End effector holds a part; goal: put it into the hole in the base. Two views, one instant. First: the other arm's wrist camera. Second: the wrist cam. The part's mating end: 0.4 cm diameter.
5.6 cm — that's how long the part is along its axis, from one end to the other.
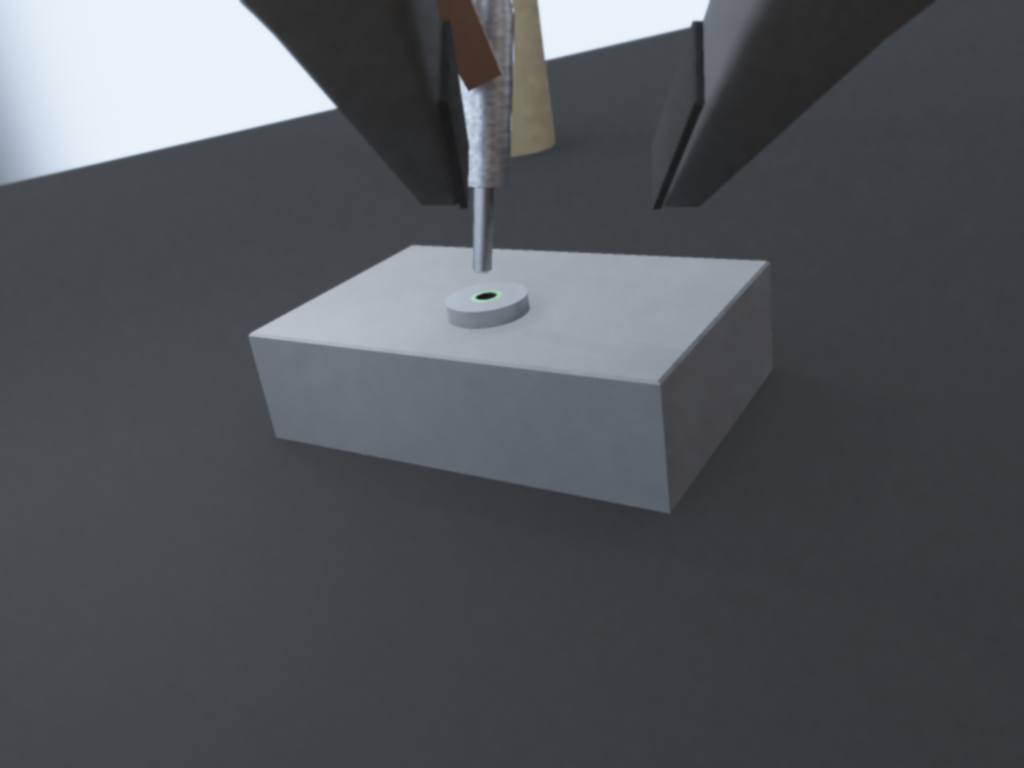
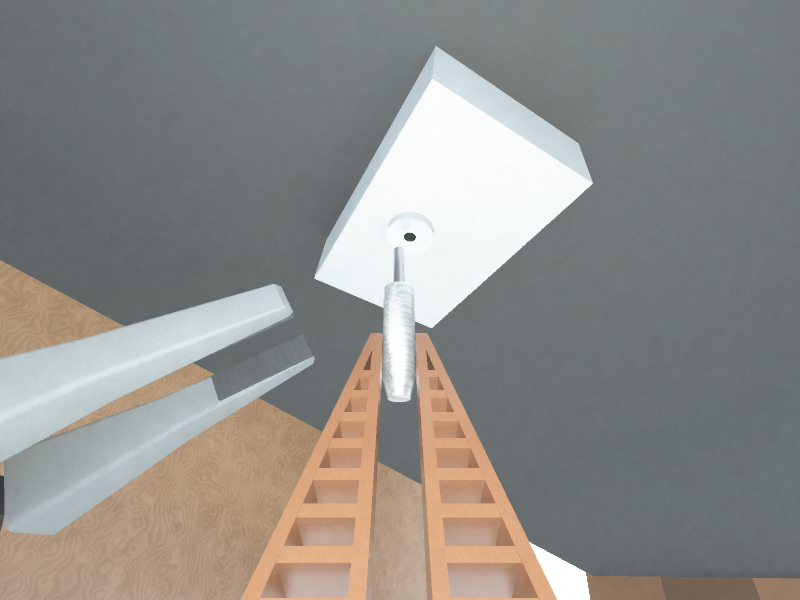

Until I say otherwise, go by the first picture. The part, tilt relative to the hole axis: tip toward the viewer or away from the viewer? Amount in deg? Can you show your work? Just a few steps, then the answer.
If it were straight, the part would be seen about 72° from end-on
It's seen about 77° from end-on
Its rear end leans 77 - 72 = 5° away from the viewer, so its tip points toward the viewer
Final answer: toward, 5°

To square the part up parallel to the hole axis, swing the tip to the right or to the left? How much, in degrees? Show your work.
Tip at (482, 272)
50 mm back along its center line: (487, 11)
If it were straight, that would be at (441, 14)
The difference has a component of 46.1 px to the right
At about 5.37 px/mm, that's 46.1 / 5.37 = 8.6 mm
Its rear end leans asin(8.6 / 50) = 10° that way, so its tip points to the left
Final answer: right, 10°

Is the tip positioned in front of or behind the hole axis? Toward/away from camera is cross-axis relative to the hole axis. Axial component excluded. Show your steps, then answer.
The first picture: tip at (482, 272), hole at (486, 296)
The second picture: tip at (399, 248), hole at (409, 237)
Let g be the gap along the axis, d the offset away from the first picture's camera, and s the offset to the right in the first picture
s ≈ -0.1 mm
In the first picture it looks 5.1 mm out along the axis: 0.94 g + 0.33 d = 5.1
In the second picture it looks -3.4 mm across the axis (right is positive): 0.98 d + 0.18 s = -3.4
Solving: g = 6.6 mm, d = -3.5 mm
Final answer: in front
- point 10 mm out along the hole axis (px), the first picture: (479, 251)
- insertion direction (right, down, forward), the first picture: [0.14, 0.90, 0.42]
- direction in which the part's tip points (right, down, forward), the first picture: [-0.03, 0.94, 0.34]
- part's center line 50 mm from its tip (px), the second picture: (399, 378)
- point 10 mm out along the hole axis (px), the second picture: (407, 255)
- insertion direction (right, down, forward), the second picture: [0.10, -0.76, 0.64]
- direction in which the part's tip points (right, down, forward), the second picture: [0.00, -0.86, 0.52]
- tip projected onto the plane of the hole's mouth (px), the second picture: (400, 237)
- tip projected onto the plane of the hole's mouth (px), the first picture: (486, 301)
